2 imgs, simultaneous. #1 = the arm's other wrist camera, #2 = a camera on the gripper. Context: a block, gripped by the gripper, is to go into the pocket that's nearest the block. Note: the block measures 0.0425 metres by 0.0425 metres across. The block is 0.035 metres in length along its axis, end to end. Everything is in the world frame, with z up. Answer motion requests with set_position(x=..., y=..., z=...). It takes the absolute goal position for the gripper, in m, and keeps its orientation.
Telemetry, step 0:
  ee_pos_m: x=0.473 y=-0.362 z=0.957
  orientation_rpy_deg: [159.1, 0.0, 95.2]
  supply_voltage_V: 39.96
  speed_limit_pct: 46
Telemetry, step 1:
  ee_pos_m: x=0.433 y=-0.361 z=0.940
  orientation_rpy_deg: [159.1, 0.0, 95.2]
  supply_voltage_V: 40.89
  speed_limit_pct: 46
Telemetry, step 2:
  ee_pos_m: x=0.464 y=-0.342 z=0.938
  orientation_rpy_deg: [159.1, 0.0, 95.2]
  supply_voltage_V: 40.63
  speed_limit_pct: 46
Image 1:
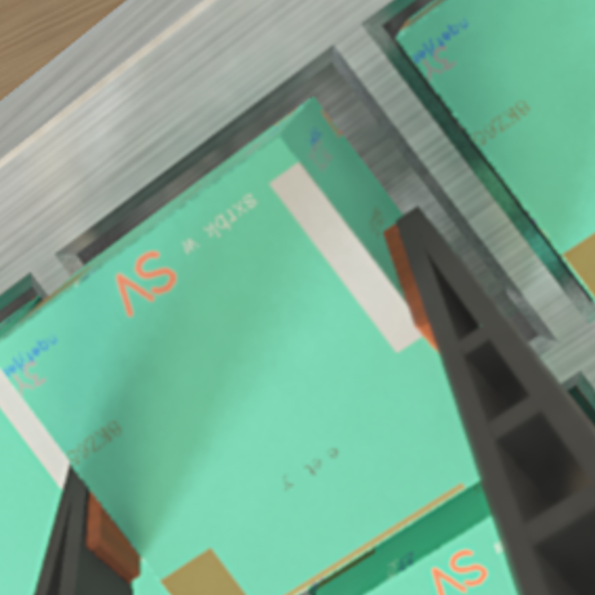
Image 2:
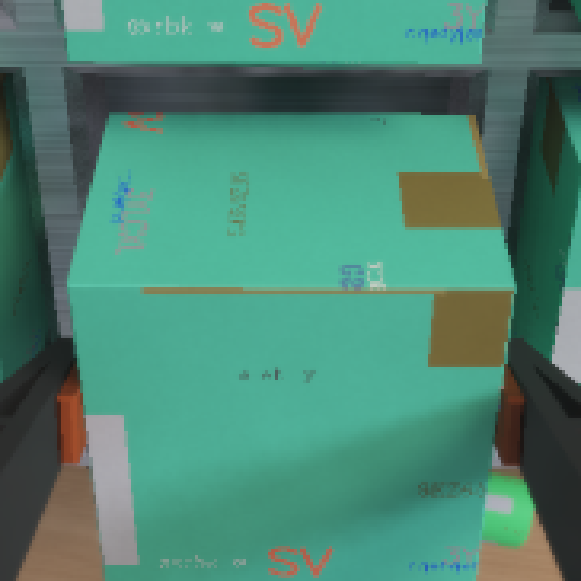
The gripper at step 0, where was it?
x=0.473 y=-0.362 z=0.957
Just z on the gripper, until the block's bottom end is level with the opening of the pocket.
set_position(x=0.464, y=-0.342, z=0.934)
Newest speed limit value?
46%
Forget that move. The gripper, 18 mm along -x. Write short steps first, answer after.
Now at x=0.464 y=-0.342 z=0.938
Move by x=-0.018 y=0.000 z=0.000
x: 0.464 - 0.018 = 0.446
y: -0.342 + 0.000 = -0.342
z: 0.938 + 0.000 = 0.938
Final answer: set_position(x=0.446, y=-0.342, z=0.938)
